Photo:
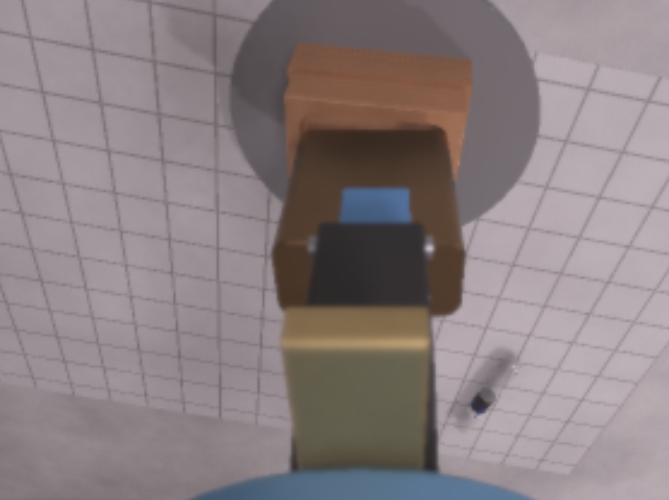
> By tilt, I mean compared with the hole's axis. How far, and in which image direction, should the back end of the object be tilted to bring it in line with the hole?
3.5° to the left

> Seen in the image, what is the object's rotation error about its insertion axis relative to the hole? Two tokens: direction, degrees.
anticlockwise 4.2

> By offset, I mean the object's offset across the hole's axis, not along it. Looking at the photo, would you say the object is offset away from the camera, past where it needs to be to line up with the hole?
No

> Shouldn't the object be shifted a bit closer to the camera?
No

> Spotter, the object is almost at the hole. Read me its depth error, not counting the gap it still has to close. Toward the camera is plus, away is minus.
+1.9 mm

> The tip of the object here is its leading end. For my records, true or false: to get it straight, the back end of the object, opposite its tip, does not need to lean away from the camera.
False
